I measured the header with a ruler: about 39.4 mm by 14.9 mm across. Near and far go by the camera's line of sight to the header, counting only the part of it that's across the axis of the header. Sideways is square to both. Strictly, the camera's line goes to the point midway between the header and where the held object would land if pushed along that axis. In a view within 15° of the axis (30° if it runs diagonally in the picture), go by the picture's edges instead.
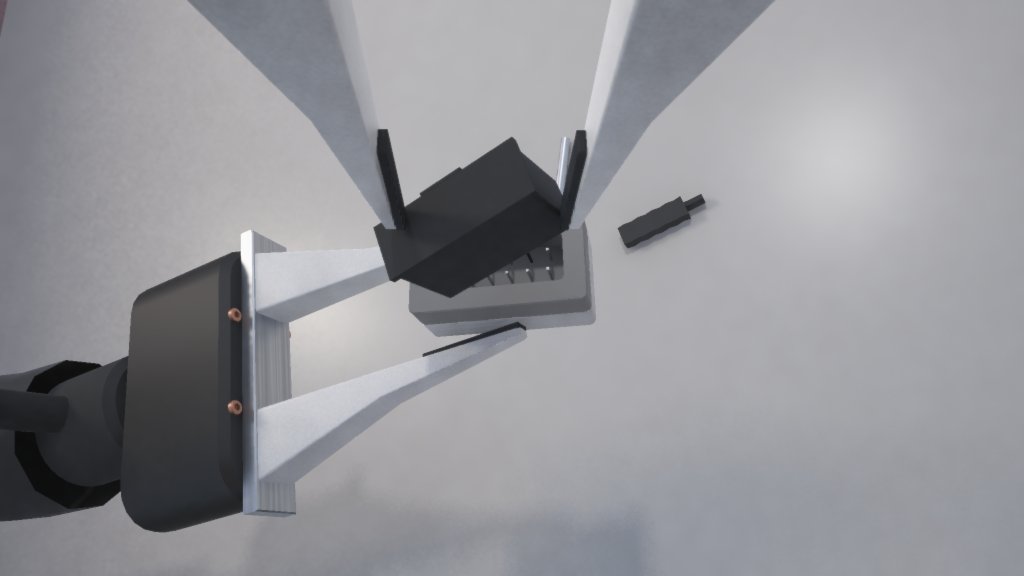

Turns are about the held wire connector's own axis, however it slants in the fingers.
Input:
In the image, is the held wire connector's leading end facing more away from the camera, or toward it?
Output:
Away
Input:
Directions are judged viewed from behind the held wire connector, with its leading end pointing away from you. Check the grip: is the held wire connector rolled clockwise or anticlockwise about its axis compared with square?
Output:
Anticlockwise
